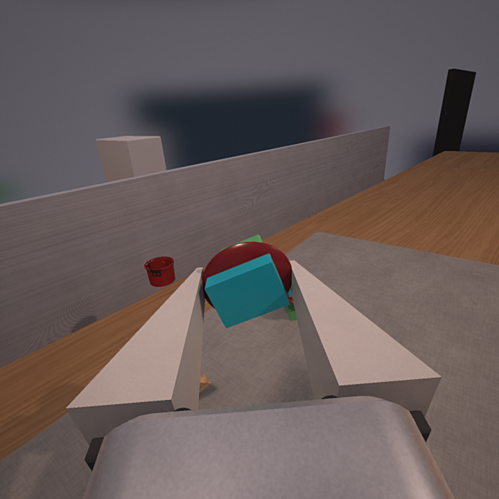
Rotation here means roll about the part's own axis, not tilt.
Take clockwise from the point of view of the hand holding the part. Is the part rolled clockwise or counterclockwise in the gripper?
Counterclockwise
